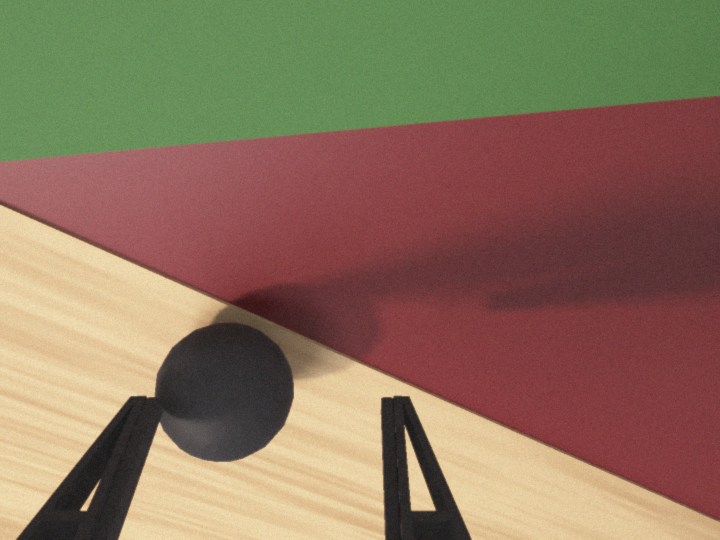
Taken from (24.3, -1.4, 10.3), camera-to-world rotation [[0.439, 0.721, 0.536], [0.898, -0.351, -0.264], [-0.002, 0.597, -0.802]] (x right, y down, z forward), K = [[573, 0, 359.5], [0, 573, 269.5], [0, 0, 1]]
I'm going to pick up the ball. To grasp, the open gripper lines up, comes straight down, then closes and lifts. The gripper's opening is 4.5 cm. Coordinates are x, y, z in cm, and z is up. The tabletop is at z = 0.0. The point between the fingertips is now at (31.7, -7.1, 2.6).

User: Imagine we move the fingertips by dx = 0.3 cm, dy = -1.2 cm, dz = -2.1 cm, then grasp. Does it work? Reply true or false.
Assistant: true
